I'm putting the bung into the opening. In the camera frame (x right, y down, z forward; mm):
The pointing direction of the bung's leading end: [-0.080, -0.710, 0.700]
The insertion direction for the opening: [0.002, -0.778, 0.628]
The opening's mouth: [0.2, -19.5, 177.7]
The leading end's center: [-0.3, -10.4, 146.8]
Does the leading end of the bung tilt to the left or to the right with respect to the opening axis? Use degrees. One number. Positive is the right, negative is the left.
-4.7
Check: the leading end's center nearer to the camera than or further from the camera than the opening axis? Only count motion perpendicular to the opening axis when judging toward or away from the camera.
nearer
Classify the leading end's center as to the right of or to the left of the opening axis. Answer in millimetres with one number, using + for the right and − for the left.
0
